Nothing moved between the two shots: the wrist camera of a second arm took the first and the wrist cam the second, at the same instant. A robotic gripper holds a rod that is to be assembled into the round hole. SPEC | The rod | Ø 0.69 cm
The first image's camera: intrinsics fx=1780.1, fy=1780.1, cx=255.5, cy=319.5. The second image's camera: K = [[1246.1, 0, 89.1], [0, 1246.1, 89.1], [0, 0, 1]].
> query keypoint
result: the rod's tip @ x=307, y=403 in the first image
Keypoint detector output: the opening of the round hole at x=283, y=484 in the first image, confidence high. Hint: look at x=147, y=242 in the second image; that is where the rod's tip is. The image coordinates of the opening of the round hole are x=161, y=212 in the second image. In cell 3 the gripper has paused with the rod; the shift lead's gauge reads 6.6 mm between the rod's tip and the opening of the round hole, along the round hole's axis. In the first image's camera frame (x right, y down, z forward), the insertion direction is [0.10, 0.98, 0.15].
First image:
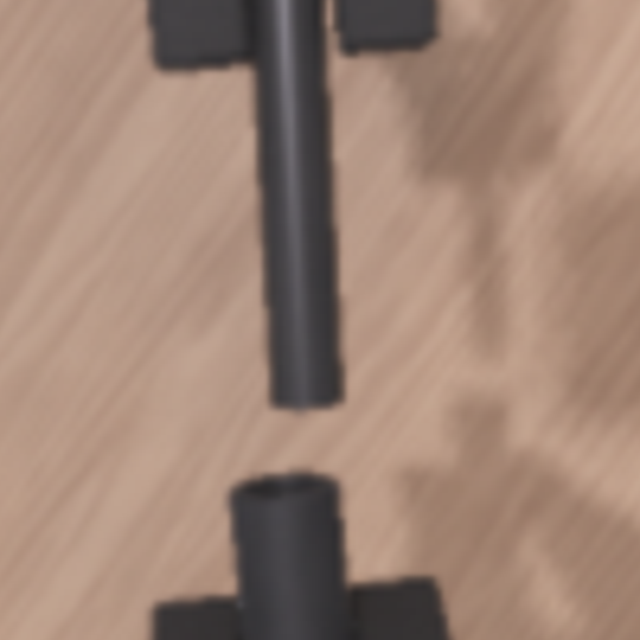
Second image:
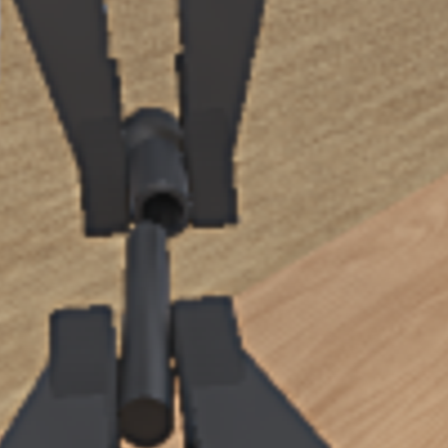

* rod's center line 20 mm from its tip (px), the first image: x=296, y=180
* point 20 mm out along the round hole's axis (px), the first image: x=261, y=261
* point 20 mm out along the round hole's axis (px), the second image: x=168, y=259
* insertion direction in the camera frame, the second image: [0.00, -0.26, 0.97]
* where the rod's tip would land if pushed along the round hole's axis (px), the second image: x=145, y=227
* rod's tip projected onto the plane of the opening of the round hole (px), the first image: x=314, y=475
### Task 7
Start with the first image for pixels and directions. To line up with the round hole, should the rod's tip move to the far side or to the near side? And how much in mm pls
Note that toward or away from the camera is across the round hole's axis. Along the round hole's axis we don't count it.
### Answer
2.4 mm to the near side
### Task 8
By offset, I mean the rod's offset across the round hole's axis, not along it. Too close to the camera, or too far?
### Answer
Too far.
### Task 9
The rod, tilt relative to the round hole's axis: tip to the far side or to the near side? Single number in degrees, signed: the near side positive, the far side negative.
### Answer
0
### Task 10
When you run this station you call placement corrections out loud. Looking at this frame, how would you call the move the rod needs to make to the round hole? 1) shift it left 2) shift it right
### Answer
1
